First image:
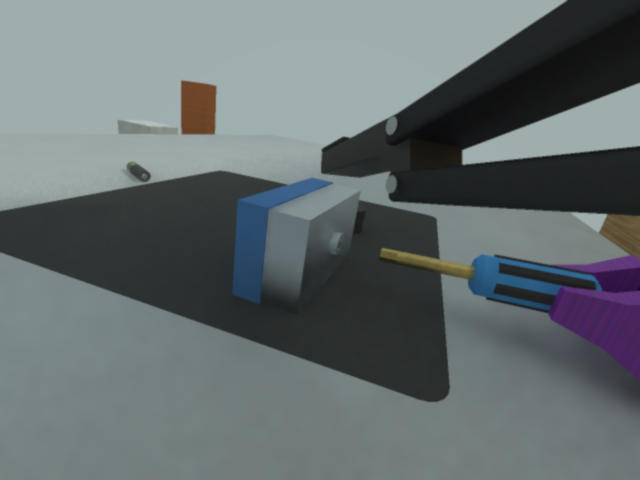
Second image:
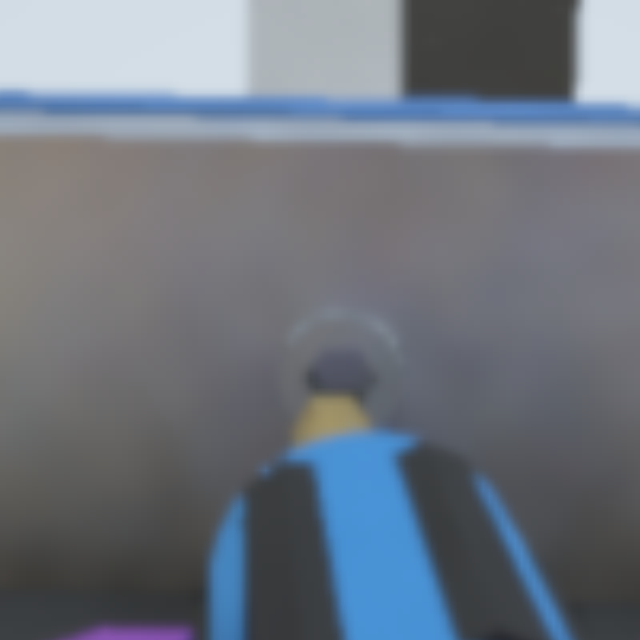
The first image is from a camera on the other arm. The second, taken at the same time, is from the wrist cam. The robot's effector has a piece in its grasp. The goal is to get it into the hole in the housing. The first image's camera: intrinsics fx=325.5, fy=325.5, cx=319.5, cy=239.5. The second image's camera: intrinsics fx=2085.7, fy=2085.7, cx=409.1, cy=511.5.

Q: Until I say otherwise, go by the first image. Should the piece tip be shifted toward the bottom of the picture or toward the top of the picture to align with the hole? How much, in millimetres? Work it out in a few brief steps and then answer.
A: Tip at (380, 254), hole at (340, 244)
Gap along the axis ≈ 26.4 mm
Pushed straight in, it lands at (340, 243)
Its miss has a component of 1.2 px toward the top of the picture
Scale that way ≈ 1.56 px/mm
Offset = 1.2 / 1.56 = 0.8 mm
Answer: Down, 0.8 mm
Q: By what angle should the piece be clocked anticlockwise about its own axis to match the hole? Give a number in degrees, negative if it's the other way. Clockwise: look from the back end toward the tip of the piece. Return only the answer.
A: 0
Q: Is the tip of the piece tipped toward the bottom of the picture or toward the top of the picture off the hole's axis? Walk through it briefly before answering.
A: Tip at (380, 254)
50 mm back along its center line: (465, 271)
If it were straight, that would be at (465, 278)
The difference has a component of 6.0 px toward the top of the picture
At about 1.73 px/mm, that's 6.0 / 1.73 = 3.5 mm
Its back end leans asin(3.5 / 50) = 4° that way, so its tip points toward the bottom of the picture
Answer: Down
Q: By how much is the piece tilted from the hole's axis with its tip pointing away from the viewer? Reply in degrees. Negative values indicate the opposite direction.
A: -4
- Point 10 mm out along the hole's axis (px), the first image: (355, 248)
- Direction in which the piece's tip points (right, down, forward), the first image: [-0.95, -0.20, 0.22]
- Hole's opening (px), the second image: (340, 379)
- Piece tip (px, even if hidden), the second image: (332, 429)
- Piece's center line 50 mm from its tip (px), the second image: (361, 560)
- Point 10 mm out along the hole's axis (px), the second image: (336, 399)
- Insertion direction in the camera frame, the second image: [0.01, -0.28, 0.96]
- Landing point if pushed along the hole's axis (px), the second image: (343, 373)
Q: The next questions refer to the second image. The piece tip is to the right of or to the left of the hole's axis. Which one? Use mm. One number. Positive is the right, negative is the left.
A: 0.3
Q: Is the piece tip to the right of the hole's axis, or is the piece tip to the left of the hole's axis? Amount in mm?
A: Right, 0.3 mm
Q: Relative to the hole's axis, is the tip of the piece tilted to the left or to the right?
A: Left
